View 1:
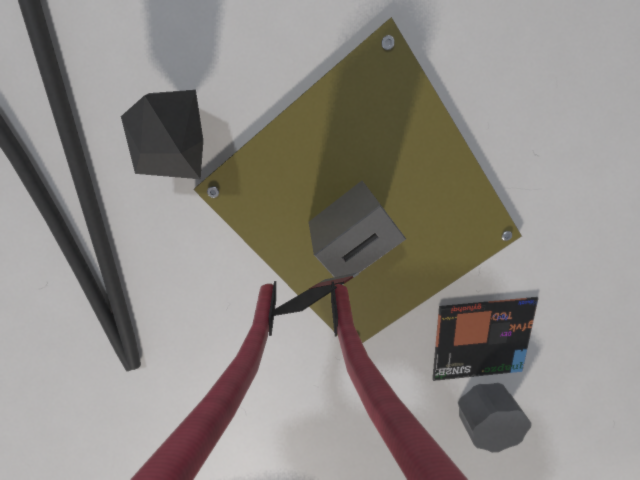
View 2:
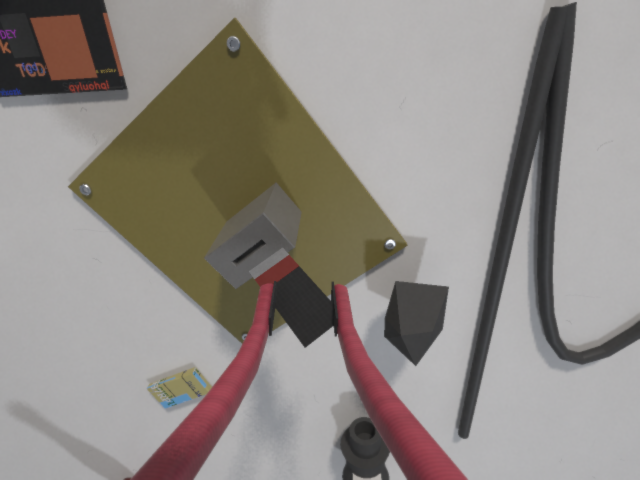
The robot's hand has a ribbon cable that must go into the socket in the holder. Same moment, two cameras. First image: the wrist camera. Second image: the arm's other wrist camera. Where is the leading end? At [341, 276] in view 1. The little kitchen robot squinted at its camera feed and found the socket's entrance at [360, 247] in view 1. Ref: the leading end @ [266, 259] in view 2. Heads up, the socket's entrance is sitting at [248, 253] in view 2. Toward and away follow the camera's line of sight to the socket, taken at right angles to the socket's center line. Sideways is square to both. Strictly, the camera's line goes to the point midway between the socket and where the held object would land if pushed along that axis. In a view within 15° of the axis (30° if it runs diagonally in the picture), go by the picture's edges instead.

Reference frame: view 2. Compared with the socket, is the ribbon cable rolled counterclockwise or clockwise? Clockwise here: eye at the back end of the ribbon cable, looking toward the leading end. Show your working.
Across its leading end, its midline runs from [249, 272] to [283, 248]
Matched to the socket, that would run from [252, 274] to [280, 245]
So it's rolled about 16° clockwise
Answer: Clockwise
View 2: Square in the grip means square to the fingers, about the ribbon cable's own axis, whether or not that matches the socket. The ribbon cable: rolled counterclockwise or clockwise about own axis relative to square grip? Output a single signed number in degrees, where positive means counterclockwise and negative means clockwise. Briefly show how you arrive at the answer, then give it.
Across its leading end, its midline runs from [249, 272] to [283, 248]
Square in the fingers, that would run from [247, 266] to [284, 253]
So it's rolled about 22° counterclockwise
Answer: 22
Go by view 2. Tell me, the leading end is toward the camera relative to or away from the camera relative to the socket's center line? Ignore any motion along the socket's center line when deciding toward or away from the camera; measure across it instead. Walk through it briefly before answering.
View 2: leading end at [266, 259], socket at [248, 253]
View 1: leading end at [341, 276], socket at [360, 247]
Let g be the gap along the axis, d the offset away from view 2's camera, and s the offset to the right in view 2
s ≈ 5.9 mm
In view 2 it looks -0.1 mm out along the axis: 0.51 g + 0.86 d - 0.04 s = -0.1
In view 1 it looks 6.0 mm out along the axis: 0.45 g - 0.63 d - 0.64 s = 6.0
Solving: g = 12.0 mm, d = -7.0 mm
Answer: Toward
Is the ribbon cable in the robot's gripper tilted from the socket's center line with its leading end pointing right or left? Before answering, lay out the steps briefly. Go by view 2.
Leading end at [266, 259]
30 mm back along its center line: [320, 325]
If it were straight, that would be at [246, 323]
The difference has a component of 72.3 px right
At about 4.15 px/mm, that's 72.3 / 4.15 = 17.4 mm
Its back end leans asin(17.4 / 30) = 35° that way, so its leading end points left
Answer: Left
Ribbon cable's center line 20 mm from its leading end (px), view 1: [307, 297]
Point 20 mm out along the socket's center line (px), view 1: [373, 276]
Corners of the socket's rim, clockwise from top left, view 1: [342, 257], [375, 233], [378, 237], [345, 261]
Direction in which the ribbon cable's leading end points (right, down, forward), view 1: [0.50, -0.20, 0.84]
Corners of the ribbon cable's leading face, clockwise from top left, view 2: [248, 271], [282, 247], [283, 248], [249, 272]
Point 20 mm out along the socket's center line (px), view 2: [235, 286]
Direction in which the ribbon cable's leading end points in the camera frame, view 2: [-0.53, -0.52, 0.67]
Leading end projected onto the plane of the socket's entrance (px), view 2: [271, 242]
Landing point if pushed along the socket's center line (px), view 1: [336, 259]
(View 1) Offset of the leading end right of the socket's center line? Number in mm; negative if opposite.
-9.0
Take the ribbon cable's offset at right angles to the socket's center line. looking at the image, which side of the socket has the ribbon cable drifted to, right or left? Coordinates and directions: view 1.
left
